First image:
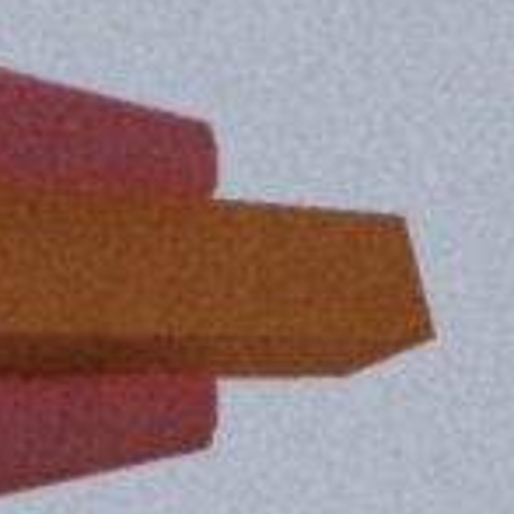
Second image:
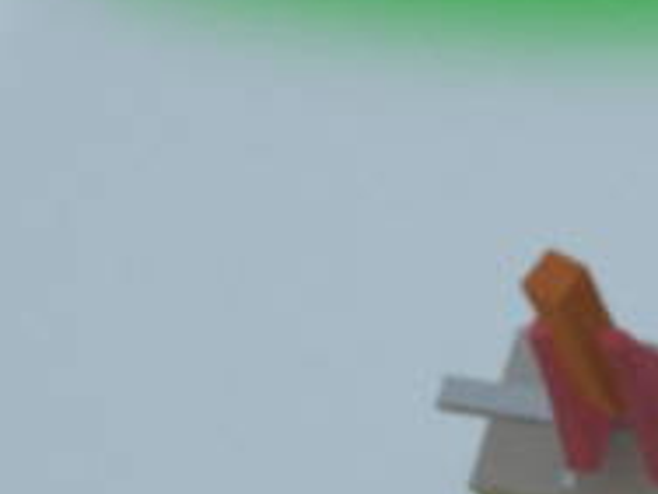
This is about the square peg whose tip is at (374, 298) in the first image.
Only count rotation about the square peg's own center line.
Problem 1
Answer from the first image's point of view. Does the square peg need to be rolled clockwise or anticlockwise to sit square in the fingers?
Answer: Clockwise
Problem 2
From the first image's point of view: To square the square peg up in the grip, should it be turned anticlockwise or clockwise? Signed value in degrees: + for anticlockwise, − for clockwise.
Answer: -20
